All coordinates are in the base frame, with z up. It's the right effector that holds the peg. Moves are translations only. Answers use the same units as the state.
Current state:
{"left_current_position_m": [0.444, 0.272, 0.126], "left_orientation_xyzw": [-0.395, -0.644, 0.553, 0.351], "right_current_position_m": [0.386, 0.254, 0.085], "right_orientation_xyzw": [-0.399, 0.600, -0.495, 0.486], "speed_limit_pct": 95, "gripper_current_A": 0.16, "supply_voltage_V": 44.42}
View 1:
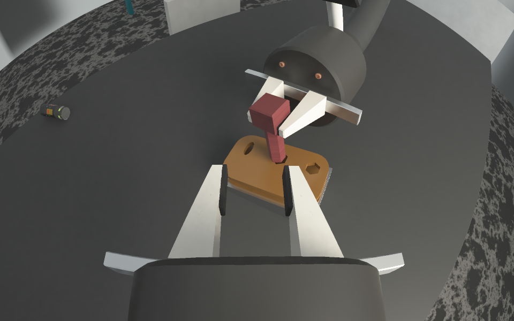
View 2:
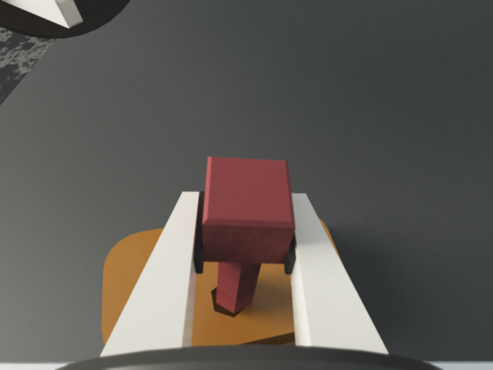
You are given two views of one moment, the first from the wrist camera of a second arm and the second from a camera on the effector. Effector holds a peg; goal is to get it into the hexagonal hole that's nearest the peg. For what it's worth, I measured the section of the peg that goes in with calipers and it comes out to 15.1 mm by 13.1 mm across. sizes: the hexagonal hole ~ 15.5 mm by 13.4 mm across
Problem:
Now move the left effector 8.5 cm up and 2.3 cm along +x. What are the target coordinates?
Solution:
[0.467, 0.272, 0.211]
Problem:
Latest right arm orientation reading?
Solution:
[-0.399, 0.600, -0.495, 0.486]
